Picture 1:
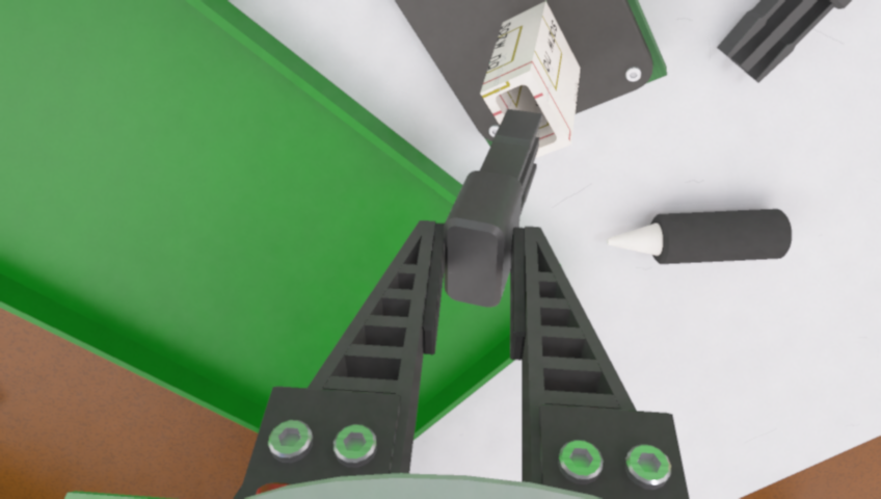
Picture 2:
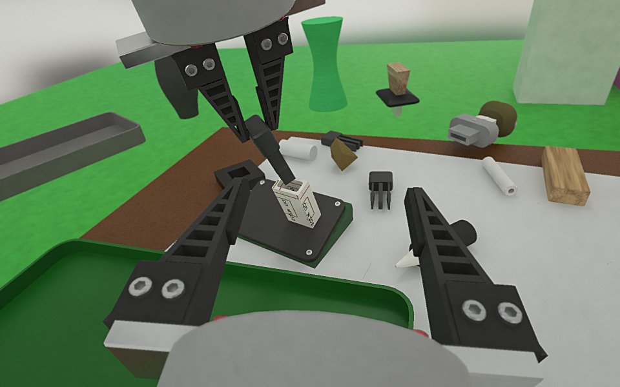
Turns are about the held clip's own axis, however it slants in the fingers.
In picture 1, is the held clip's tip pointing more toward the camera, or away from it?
Away
